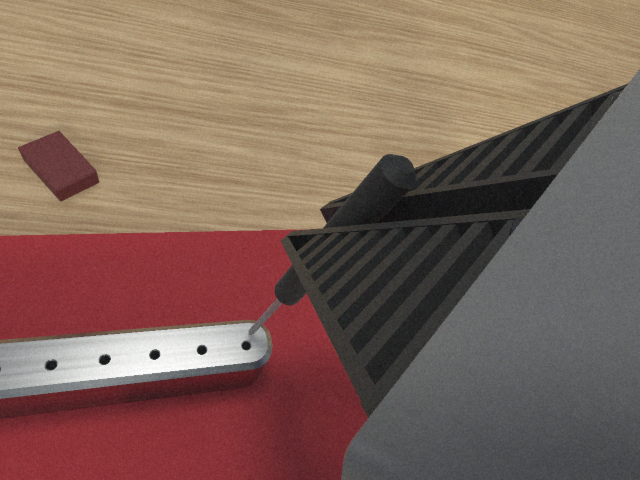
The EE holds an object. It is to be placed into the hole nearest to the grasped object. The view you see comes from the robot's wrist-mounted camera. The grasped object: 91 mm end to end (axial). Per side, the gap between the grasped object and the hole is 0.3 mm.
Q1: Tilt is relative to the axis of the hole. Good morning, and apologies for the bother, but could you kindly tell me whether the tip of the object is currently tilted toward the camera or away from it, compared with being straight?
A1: Toward
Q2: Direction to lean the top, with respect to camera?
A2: Toward the camera.
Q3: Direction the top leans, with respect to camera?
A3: Away from the camera.
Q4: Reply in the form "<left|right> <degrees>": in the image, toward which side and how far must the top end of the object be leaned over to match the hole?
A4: left 11
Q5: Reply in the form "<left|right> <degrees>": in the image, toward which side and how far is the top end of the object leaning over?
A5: right 11
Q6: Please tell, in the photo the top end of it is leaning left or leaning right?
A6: right
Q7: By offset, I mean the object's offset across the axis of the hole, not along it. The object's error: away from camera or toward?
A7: Away from the camera.
